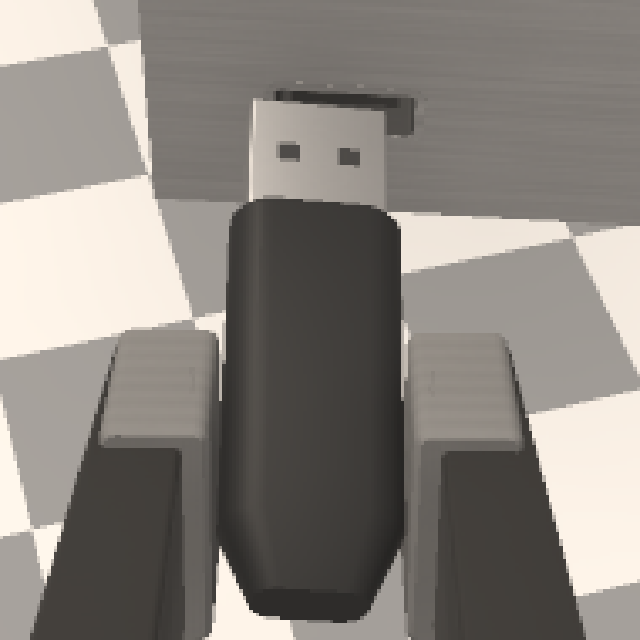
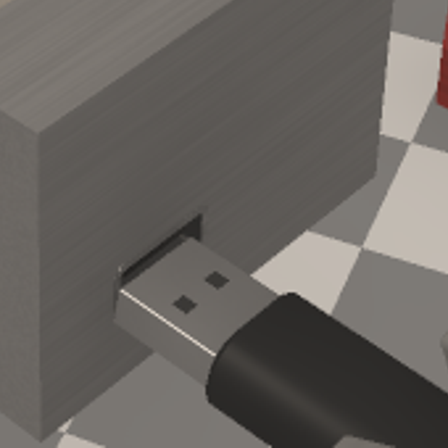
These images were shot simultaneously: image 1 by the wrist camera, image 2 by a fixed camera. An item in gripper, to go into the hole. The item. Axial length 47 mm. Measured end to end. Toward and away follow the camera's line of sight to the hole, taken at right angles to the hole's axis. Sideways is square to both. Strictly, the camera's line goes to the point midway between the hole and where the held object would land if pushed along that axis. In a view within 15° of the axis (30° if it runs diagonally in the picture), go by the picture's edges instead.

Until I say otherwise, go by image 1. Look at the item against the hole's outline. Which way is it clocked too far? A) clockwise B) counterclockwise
A

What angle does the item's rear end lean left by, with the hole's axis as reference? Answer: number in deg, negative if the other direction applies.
-3

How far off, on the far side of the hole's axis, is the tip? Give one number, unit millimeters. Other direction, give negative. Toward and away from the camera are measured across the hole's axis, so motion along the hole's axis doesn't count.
0.2

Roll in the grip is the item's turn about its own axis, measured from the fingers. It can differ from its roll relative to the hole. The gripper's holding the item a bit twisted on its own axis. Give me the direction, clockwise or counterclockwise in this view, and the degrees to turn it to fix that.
Counterclockwise, 7°

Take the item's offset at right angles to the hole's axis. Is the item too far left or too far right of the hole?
left

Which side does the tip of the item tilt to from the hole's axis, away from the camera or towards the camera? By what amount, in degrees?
Towards, 5°

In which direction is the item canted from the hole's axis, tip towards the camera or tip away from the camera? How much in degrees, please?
Towards, 5°
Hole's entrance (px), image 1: [344, 112]
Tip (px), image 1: [315, 119]
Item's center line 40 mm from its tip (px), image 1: [310, 520]
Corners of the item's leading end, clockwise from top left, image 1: [251, 96], [386, 109], [378, 141], [246, 129]
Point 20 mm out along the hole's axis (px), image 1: [330, 285]
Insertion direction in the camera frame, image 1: [0.06, -0.79, 0.62]
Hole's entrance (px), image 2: [161, 259]
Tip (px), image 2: [151, 277]
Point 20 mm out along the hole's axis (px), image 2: [320, 365]
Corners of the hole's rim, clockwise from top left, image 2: [120, 273], [202, 211], [200, 246], [119, 309]
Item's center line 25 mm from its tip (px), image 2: [361, 421]
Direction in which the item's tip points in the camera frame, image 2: [-0.71, -0.42, 0.56]
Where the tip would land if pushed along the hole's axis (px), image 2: [144, 273]
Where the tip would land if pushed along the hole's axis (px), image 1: [316, 112]

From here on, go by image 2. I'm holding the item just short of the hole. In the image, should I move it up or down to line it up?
up

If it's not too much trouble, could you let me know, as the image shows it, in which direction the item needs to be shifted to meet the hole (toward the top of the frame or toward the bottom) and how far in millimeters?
Toward the top of the frame, 2.0 mm
